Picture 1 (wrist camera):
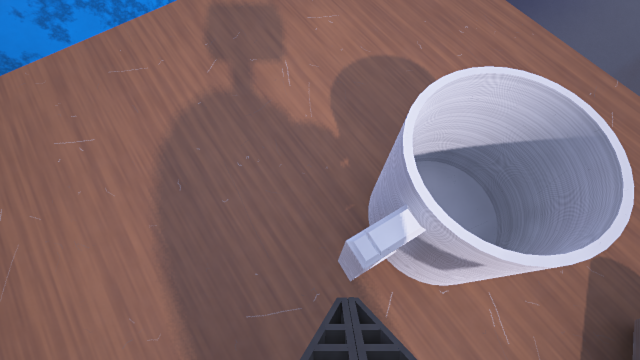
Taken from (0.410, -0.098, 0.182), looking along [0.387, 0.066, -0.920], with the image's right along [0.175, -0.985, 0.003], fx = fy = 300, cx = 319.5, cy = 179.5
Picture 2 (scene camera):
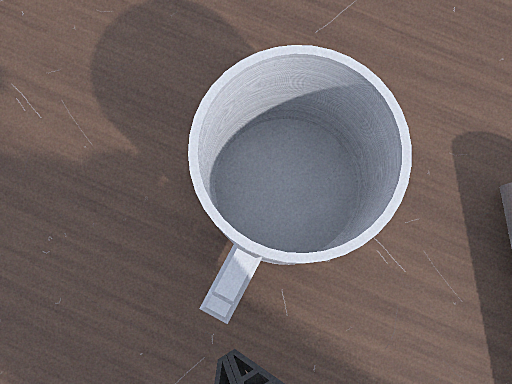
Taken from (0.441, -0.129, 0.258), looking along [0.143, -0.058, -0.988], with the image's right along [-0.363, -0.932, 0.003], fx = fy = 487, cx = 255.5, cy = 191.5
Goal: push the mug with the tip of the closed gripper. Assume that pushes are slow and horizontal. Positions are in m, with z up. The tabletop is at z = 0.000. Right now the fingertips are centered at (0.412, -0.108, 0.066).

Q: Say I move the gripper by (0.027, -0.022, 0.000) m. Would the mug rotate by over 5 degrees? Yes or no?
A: No

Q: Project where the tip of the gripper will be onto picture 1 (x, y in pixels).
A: (413, 245)

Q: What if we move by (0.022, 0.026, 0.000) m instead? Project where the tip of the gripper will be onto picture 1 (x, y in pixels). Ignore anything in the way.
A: (287, 236)

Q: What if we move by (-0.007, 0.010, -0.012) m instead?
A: (316, 323)
